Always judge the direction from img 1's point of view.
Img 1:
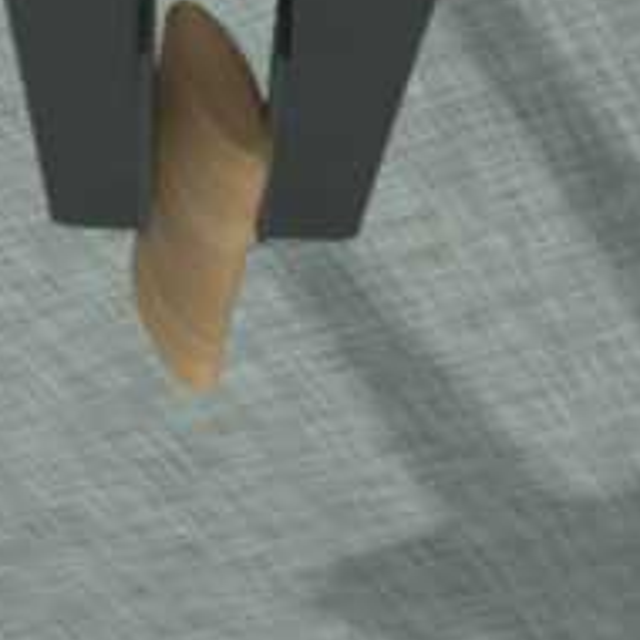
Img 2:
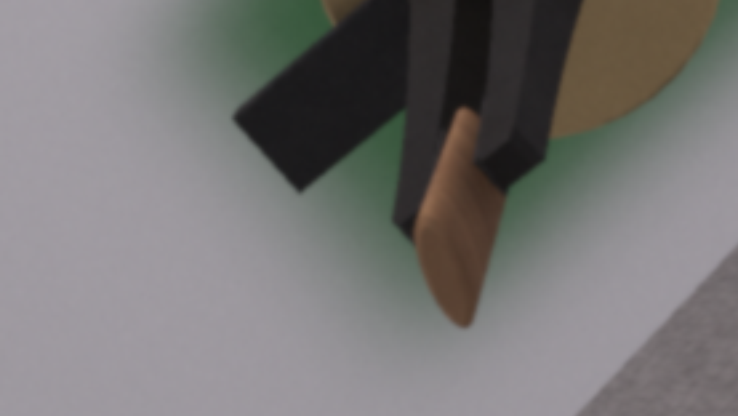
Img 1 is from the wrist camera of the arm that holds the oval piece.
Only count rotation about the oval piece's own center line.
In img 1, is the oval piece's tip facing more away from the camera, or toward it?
Away
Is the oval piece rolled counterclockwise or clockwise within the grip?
Counterclockwise
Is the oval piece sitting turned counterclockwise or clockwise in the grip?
Counterclockwise
